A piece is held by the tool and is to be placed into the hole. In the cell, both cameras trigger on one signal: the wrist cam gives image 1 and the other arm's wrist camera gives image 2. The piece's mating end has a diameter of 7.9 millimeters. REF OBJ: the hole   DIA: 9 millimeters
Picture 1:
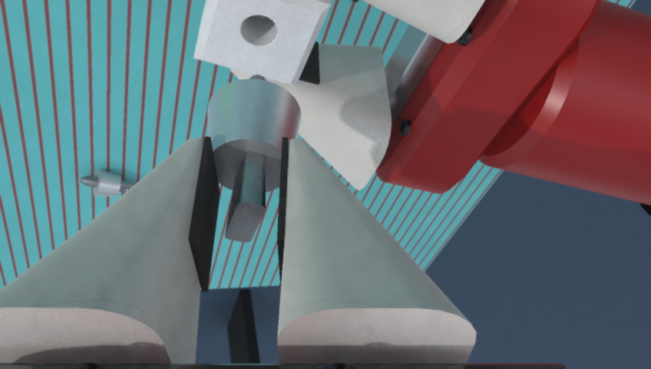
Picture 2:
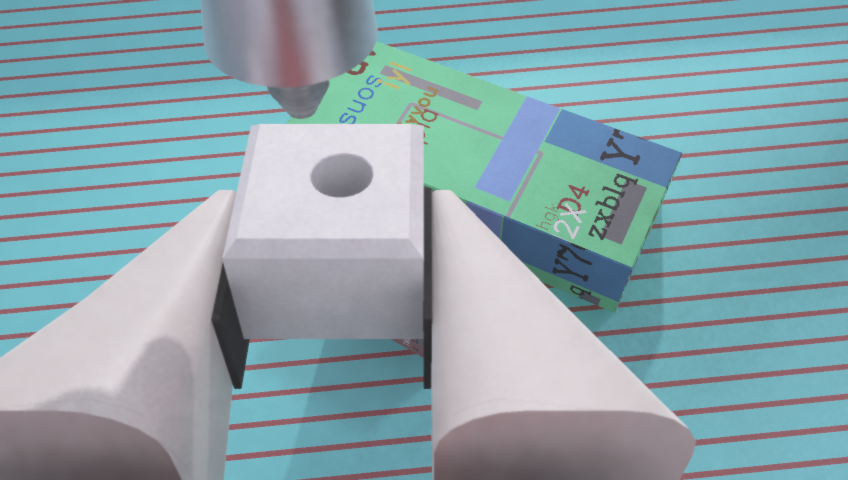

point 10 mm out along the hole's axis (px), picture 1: (256,57)
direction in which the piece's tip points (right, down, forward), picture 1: [-0.01, -0.76, 0.65]
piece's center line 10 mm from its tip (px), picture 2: (293,45)
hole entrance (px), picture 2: (341,174)
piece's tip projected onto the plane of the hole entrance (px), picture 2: (311,182)
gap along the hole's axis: 13.2 mm
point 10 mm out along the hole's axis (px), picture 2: (336,120)
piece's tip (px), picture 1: (257,80)
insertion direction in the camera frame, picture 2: [0.00, 0.67, 0.74]
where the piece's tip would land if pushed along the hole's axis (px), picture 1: (261,46)
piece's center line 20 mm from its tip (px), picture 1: (252,142)
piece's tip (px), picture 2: (301,109)
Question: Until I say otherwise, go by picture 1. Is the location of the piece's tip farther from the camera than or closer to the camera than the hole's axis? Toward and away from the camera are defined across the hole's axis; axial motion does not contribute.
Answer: farther
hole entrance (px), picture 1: (259,31)
